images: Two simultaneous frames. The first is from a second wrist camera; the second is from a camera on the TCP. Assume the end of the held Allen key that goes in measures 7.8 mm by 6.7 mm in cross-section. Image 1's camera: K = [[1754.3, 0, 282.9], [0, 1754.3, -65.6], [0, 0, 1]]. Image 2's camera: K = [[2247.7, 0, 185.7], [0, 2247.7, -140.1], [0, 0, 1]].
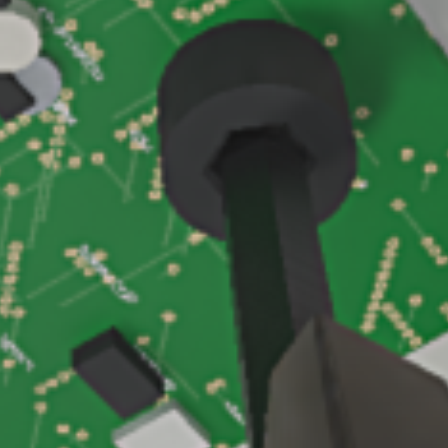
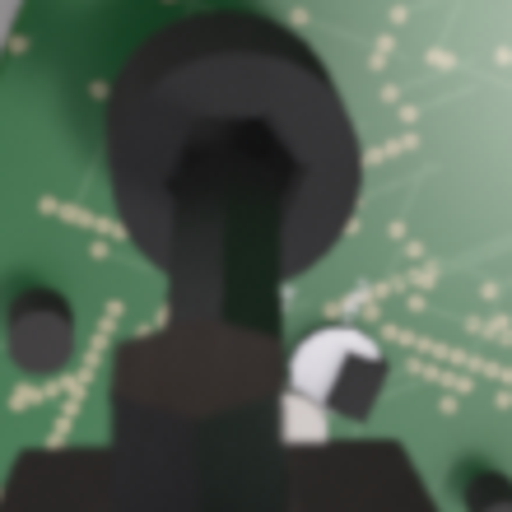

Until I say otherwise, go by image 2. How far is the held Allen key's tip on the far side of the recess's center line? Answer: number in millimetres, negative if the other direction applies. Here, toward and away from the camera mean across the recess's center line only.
0
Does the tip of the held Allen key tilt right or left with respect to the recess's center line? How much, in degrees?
Right, 7°
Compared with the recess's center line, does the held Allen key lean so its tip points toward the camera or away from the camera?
Toward
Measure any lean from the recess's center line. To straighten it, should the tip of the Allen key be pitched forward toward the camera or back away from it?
The tip should be pitched back away from the camera.
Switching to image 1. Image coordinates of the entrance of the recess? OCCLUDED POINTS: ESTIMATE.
(259, 167)
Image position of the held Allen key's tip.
(262, 176)
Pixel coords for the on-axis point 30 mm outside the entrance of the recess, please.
(295, 427)
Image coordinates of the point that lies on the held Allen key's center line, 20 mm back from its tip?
(282, 312)
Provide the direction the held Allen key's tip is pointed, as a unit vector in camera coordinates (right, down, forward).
[-0.08, -0.36, 0.93]
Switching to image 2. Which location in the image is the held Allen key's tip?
(228, 197)
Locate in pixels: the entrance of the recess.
(237, 174)
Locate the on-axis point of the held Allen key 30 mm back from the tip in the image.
(221, 448)
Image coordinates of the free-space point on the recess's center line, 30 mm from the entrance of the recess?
(293, 370)
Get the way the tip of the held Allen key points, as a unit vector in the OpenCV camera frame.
[0.03, -0.29, 0.96]
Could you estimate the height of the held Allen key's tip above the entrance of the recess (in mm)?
3 mm
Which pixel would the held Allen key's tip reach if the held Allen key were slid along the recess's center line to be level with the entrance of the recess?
(225, 183)
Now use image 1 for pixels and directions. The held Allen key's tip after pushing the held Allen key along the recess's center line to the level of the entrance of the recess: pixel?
(259, 157)
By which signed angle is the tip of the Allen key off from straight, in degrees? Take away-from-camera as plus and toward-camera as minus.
+8°
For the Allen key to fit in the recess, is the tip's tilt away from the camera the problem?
Yes
